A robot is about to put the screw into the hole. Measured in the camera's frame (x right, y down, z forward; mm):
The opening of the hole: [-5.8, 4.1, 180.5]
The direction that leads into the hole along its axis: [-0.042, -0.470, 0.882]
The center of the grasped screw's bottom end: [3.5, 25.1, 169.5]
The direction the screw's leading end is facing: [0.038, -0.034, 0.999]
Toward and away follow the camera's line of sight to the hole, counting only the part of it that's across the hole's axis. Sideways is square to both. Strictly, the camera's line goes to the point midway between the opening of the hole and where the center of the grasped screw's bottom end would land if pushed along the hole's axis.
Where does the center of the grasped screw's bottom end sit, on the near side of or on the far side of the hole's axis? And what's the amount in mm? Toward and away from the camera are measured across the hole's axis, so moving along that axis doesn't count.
Far side, 13.9 mm

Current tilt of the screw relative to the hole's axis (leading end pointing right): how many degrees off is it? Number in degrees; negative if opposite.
+3

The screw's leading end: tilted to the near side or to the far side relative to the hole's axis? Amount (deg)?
Far side, 26 degrees

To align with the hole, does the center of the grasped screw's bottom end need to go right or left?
Left
